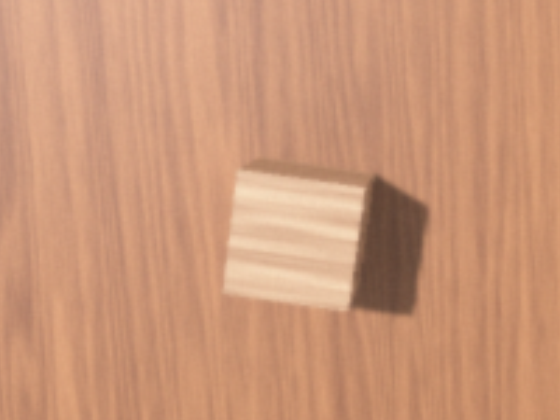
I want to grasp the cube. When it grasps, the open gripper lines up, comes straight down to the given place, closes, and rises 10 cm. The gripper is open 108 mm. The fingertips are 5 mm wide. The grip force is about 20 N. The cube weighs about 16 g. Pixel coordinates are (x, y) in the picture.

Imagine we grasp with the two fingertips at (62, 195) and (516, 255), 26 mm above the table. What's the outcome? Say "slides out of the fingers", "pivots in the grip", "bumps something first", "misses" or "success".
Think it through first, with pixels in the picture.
Way in: clear.
The fingers overlap it by 4 mm from their tips.
Width at the pads: 29 mm
Once gripped, the pads press on it head-on.
Weight: about 16 g
Center of mass: (302, 230), 3 mm horizontally from the middle of where it's gripped
The pads can hold that.
Answer: success
